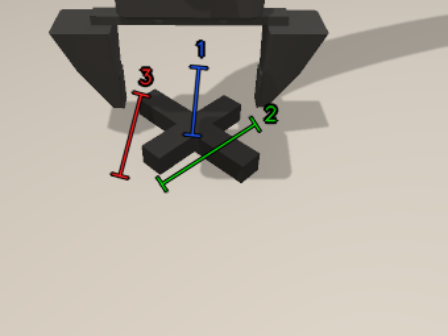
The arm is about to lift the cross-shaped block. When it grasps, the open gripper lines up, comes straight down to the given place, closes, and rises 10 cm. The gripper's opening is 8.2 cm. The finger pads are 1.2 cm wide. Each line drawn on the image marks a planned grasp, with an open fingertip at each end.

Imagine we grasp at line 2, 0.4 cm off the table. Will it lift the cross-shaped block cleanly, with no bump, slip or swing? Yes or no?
Yes
